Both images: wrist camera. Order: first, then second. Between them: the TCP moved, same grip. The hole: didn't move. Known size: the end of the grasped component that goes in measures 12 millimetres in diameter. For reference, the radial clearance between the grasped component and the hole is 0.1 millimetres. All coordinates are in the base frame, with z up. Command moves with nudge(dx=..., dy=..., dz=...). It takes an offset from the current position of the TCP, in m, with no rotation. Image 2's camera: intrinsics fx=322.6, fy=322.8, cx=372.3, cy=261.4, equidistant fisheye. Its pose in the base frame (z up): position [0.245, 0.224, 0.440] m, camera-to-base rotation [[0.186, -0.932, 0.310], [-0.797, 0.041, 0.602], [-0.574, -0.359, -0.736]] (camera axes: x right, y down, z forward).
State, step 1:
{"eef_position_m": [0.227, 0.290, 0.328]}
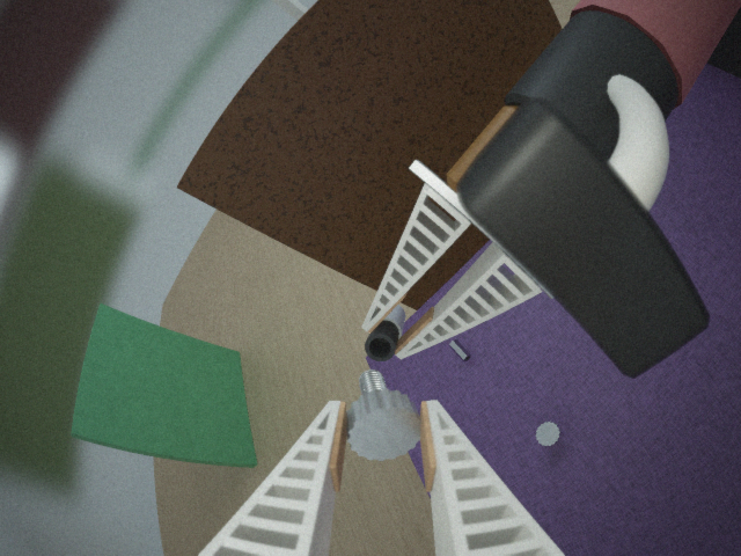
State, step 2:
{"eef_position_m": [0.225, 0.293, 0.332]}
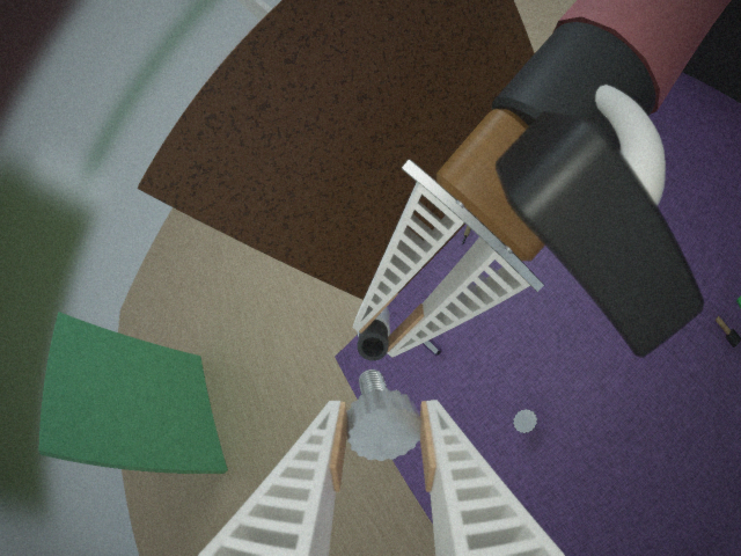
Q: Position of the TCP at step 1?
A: [0.227, 0.290, 0.328]
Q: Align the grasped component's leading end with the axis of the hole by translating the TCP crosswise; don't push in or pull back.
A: nudge(dx=0.003, dy=-0.001, dz=0.002)
